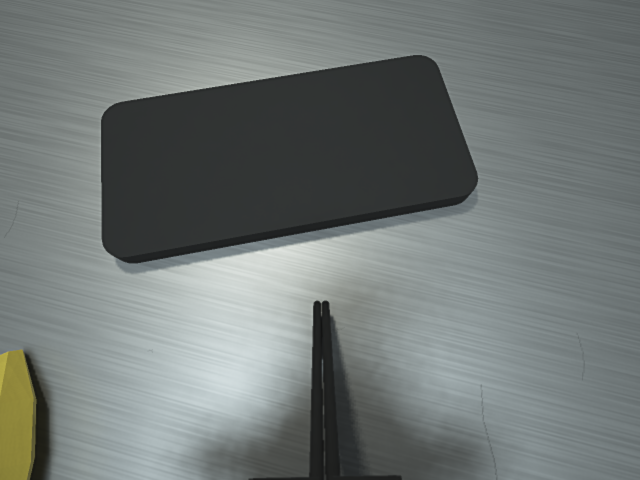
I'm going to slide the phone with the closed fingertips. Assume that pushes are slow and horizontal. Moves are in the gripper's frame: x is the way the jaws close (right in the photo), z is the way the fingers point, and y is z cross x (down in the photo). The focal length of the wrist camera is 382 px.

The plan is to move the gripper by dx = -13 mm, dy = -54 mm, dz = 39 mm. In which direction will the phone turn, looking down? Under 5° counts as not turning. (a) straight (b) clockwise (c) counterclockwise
a
